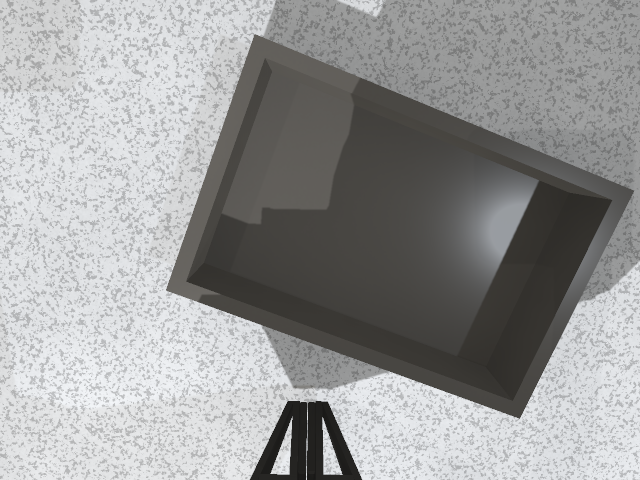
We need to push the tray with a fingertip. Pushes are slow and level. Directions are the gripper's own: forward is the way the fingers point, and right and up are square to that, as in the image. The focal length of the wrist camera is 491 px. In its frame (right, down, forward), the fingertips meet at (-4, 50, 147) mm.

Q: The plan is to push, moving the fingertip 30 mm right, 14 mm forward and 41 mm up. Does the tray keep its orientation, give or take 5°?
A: No

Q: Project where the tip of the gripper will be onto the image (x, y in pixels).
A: (416, 268)

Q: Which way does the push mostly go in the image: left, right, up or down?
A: up

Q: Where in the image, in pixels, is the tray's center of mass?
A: (388, 230)

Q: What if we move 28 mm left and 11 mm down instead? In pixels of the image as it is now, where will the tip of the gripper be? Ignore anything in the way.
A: (215, 431)
